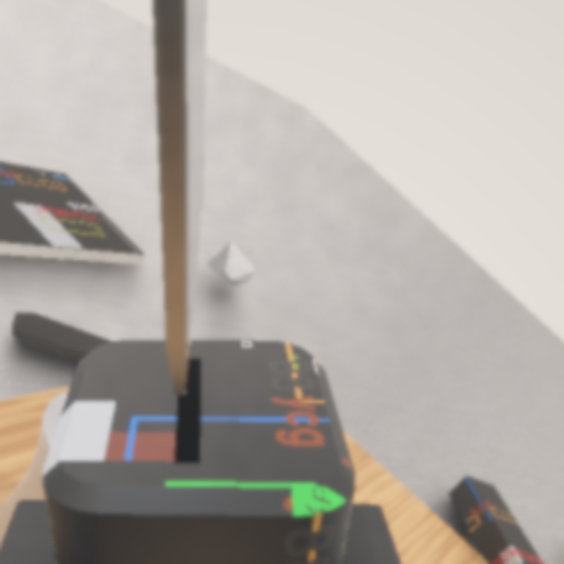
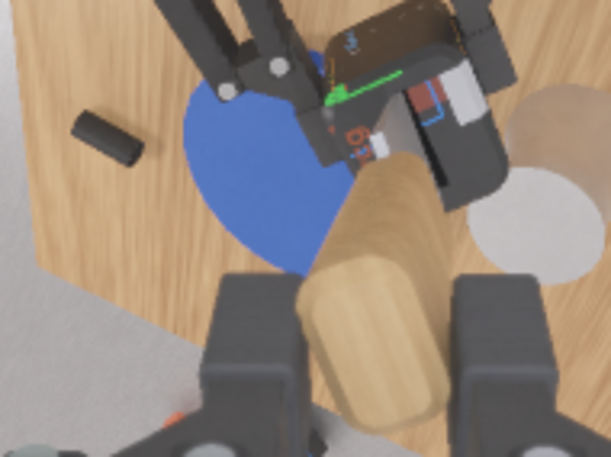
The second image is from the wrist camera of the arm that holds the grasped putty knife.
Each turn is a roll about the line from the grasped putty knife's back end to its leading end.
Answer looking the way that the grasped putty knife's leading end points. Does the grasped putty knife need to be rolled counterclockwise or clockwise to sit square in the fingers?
Clockwise

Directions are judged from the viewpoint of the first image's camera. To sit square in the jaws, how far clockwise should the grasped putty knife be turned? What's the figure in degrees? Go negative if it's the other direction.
22

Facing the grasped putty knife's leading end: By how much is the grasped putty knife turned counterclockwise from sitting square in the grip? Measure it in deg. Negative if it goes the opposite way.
-22

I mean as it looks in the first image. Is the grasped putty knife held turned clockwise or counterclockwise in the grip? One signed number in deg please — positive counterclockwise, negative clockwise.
22
